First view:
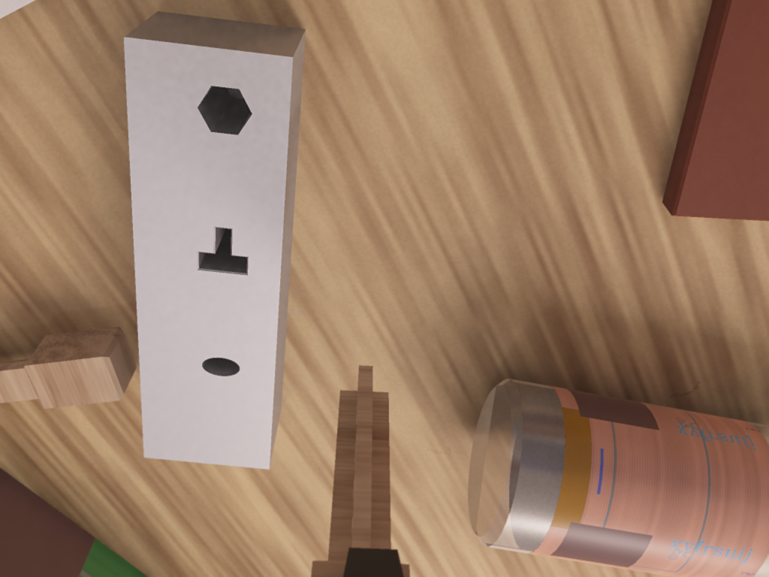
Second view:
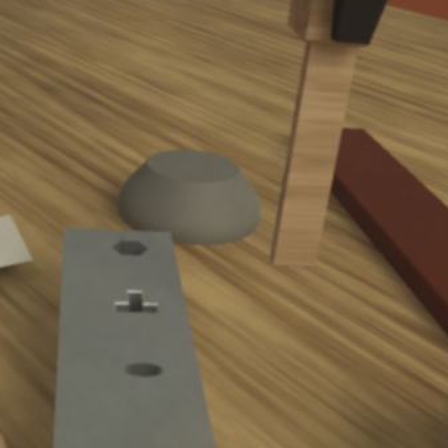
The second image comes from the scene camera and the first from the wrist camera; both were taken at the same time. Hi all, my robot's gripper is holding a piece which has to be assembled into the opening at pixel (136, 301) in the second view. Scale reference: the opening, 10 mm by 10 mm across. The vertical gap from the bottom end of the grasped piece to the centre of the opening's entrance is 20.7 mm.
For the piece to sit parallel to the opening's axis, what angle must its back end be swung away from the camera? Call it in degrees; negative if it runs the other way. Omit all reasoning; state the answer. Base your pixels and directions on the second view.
-0.5
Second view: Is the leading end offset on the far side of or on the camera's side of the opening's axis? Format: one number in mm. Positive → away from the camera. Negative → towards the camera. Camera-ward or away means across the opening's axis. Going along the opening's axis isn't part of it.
-8.9
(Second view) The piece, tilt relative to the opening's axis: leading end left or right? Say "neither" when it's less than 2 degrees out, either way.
neither
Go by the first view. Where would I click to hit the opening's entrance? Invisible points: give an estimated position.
[222, 250]
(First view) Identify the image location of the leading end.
[364, 384]
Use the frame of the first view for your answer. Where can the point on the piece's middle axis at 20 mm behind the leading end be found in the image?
[362, 454]
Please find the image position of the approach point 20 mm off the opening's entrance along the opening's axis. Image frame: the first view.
[202, 300]
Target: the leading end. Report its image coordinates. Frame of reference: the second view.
[288, 257]
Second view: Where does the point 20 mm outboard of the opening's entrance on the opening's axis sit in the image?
[141, 226]
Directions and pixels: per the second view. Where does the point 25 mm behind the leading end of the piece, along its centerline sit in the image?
[307, 150]
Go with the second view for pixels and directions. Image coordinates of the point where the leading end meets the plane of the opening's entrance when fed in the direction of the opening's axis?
[275, 337]
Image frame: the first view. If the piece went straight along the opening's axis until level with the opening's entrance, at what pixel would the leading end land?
[367, 326]
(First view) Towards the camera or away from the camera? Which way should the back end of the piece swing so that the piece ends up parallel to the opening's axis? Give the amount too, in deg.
0.4 degrees away
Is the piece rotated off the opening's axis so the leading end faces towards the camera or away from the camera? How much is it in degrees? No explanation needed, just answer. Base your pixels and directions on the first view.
0.4 degrees away
